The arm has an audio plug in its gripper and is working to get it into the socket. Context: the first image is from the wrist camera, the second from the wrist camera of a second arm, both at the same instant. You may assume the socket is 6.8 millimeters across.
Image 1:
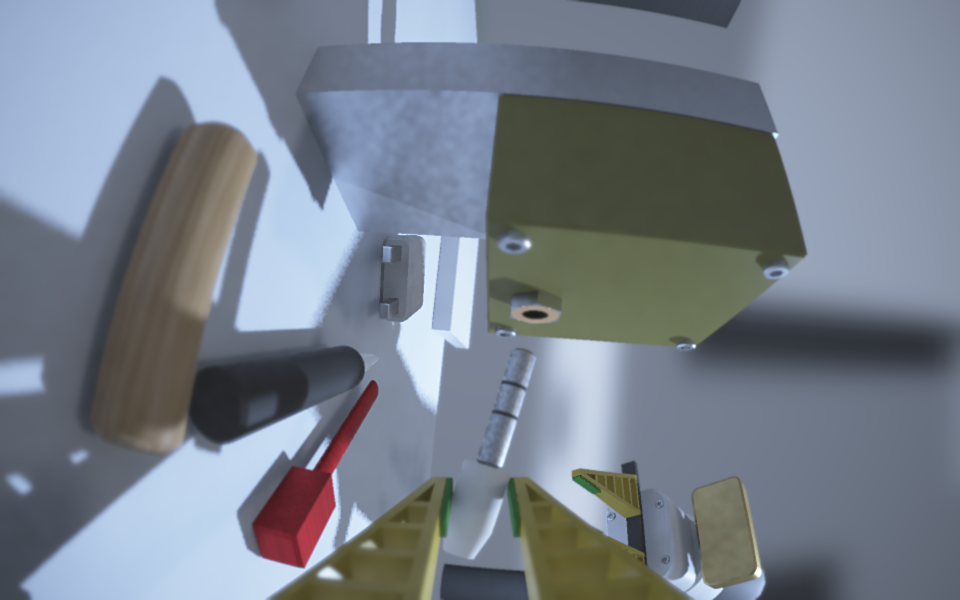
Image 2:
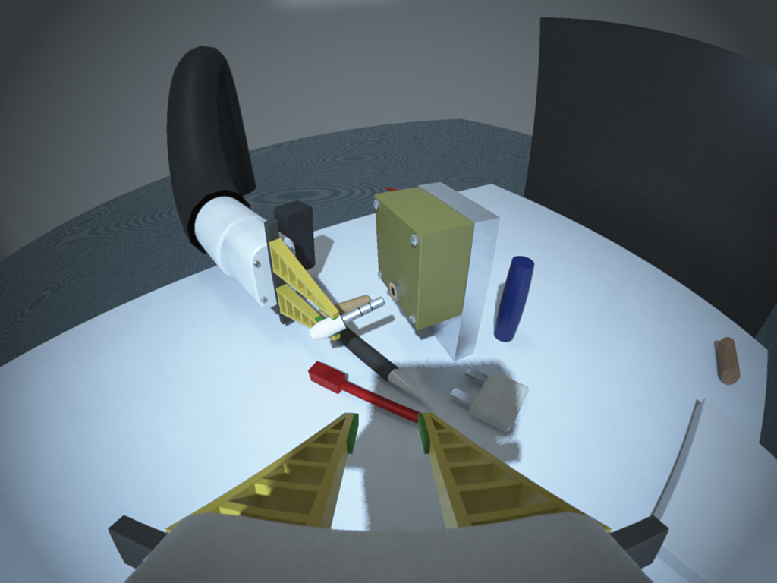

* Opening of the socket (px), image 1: (535, 314)
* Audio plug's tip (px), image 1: (524, 351)
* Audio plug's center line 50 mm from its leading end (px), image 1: (461, 545)
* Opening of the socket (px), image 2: (393, 291)
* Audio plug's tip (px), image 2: (383, 300)
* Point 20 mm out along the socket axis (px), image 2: (364, 299)
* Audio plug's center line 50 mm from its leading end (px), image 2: (314, 333)
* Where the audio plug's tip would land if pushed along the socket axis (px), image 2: (395, 296)
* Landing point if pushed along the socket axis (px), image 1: (526, 319)
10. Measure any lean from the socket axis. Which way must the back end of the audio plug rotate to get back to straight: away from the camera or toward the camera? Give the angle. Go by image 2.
Toward the camera, 8.5°
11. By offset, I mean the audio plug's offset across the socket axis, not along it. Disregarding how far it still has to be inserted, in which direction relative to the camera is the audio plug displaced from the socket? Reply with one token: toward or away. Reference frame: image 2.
toward
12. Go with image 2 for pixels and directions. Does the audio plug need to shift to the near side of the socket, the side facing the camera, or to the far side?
far
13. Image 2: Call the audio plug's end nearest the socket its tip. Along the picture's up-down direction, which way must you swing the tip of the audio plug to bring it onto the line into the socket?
Downward
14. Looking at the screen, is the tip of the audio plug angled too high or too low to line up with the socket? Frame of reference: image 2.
Too high
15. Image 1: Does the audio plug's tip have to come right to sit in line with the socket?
Yes
